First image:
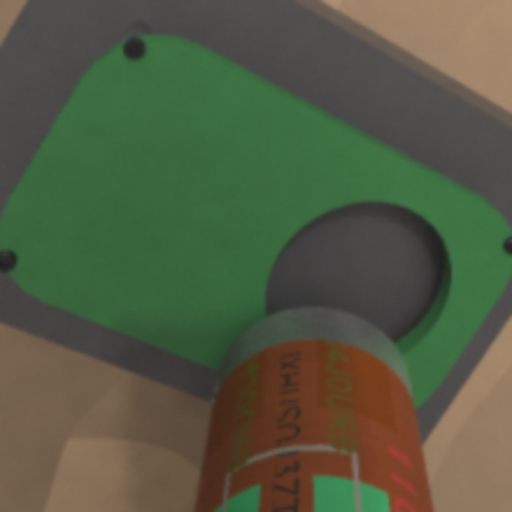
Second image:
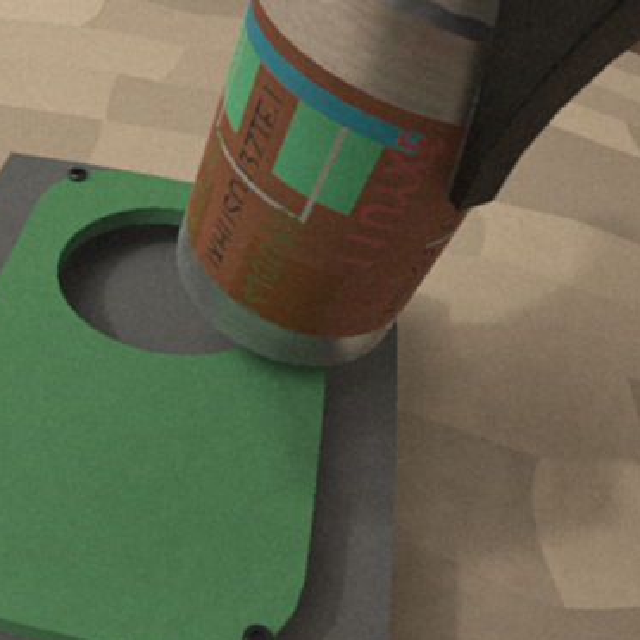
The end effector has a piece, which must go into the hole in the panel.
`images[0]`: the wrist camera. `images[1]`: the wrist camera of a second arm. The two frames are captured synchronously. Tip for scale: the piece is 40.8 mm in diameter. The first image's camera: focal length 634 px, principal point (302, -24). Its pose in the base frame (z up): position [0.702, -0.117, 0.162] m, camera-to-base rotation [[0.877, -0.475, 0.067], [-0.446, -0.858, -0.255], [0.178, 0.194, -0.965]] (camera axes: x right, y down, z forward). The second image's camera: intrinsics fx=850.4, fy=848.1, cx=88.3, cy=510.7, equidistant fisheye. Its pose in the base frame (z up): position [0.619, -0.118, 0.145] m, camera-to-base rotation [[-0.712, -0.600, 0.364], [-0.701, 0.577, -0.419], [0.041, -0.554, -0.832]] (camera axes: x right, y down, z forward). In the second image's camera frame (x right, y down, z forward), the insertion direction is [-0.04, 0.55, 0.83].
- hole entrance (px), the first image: (360, 289)
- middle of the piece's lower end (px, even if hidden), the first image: (313, 383)
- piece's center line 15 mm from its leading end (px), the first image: (313, 448)
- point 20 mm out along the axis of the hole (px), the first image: (388, 359)
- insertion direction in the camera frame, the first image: [-0.18, -0.19, 0.96]
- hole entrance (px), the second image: (171, 274)
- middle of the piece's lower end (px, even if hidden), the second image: (285, 277)
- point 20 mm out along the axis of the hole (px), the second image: (184, 186)
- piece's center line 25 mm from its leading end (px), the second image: (331, 181)
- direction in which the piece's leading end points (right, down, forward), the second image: [-0.11, 0.40, 0.91]
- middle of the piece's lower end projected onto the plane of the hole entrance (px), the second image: (279, 301)
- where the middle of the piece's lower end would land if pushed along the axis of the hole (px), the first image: (308, 361)
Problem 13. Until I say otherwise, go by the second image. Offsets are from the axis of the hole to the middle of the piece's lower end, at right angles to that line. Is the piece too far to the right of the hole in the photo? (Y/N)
Y
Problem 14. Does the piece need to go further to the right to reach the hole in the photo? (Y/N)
N
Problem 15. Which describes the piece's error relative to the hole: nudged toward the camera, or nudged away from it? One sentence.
It's nudged toward the camera.
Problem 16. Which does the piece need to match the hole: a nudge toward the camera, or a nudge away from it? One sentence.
It needs a nudge away from the camera.
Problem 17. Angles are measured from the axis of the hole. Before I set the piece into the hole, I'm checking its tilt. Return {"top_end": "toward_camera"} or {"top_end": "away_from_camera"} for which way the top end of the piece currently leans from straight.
{"top_end": "toward_camera"}
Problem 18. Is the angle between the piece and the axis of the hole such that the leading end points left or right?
left
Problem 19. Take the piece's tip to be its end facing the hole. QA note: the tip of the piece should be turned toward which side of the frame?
Right
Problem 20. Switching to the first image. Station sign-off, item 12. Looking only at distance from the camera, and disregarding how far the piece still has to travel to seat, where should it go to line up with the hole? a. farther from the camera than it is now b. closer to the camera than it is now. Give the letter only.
b
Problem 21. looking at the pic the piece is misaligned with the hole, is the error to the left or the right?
to the left
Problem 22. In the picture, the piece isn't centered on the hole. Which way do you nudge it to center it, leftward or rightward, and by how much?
Rightward, 15.8 mm
